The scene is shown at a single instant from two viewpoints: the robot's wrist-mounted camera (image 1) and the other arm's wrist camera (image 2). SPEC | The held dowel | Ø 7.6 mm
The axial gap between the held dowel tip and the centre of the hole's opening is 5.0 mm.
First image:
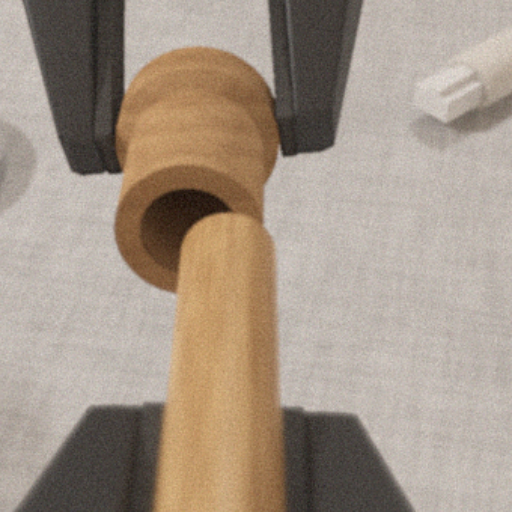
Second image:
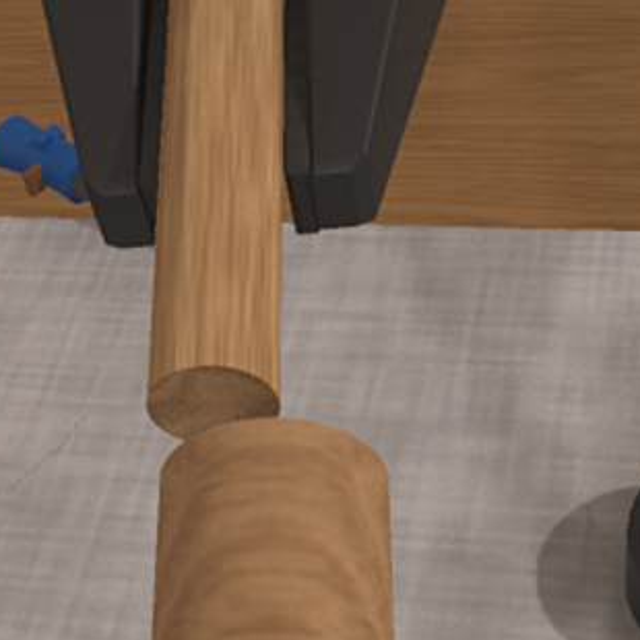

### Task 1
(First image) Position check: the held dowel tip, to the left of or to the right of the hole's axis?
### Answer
right
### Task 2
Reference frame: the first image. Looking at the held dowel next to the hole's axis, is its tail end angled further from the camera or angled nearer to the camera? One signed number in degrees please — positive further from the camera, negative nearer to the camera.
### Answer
0
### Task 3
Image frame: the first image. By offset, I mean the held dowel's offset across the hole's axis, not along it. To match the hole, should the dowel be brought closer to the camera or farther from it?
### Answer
Farther
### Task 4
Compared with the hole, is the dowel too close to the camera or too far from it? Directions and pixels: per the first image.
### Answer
Too close
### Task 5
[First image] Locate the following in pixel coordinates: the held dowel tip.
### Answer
[229, 254]
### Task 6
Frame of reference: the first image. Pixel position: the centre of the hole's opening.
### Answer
[189, 232]
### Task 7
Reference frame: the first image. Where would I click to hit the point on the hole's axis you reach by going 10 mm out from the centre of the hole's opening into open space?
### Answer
[183, 297]
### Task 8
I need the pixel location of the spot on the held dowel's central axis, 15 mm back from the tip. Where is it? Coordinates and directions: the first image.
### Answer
[225, 366]
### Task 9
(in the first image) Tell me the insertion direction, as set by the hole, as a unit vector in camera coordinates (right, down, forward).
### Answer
[0.00, -0.54, 0.84]
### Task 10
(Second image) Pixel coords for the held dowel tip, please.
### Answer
[213, 406]
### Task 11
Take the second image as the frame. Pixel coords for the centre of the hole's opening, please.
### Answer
[274, 485]
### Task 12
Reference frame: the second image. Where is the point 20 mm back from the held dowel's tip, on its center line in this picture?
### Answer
[221, 146]
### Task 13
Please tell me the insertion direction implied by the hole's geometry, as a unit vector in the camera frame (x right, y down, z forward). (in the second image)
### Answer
[-0.01, 0.87, -0.49]
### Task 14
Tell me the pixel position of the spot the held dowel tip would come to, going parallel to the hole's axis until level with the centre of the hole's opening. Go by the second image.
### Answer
[210, 480]
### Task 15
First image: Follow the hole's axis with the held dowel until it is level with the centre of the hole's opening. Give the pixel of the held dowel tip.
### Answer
[230, 224]
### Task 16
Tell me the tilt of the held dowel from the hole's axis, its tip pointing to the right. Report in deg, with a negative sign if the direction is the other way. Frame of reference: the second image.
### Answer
0
